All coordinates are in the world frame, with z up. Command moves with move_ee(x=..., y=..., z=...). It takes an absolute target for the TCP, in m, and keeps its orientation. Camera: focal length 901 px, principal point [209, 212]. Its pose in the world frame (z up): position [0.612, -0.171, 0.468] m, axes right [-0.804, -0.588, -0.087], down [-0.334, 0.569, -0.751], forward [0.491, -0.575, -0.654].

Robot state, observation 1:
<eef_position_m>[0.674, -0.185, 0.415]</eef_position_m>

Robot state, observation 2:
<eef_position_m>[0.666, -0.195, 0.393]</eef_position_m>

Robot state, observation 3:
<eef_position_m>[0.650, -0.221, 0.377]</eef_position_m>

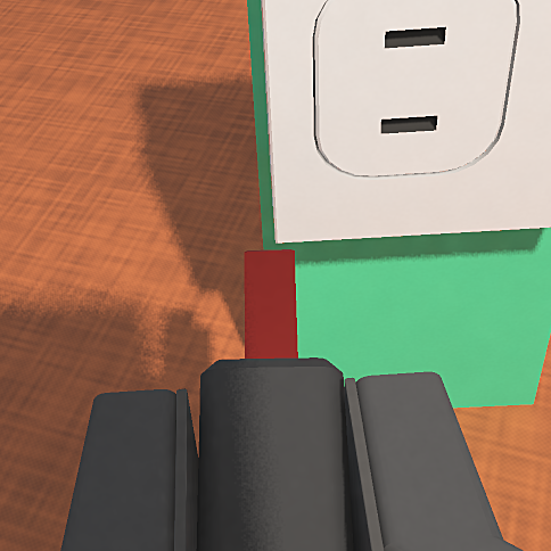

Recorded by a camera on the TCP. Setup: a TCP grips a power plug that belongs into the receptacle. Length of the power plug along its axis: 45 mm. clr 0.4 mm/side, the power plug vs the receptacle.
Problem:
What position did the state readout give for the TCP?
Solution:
[0.650, -0.221, 0.377]
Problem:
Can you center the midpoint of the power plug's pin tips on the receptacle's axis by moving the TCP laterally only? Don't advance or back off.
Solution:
move_ee(x=0.635, y=-0.232, z=0.399)
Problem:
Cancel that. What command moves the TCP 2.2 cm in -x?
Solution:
move_ee(x=0.628, y=-0.221, z=0.377)
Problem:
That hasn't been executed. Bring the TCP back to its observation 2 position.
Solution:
move_ee(x=0.666, y=-0.195, z=0.393)
